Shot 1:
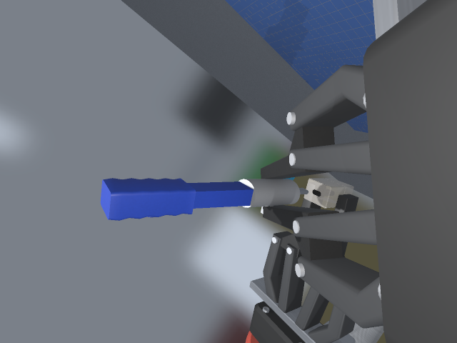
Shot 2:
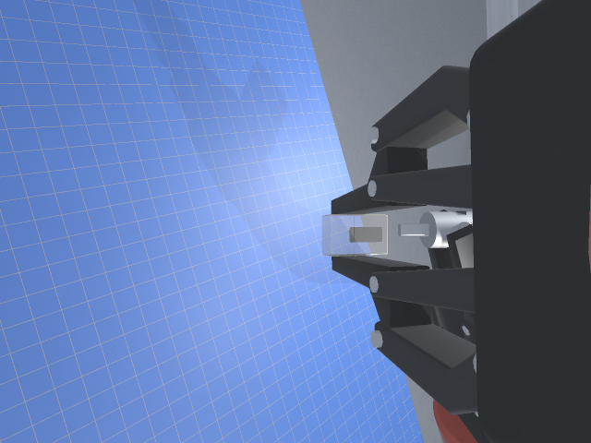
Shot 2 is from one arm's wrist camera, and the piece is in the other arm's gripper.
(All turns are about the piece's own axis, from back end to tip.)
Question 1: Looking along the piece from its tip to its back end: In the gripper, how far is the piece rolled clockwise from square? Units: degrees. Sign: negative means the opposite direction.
-23
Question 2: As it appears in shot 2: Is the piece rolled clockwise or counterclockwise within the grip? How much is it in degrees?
Counterclockwise, 23°
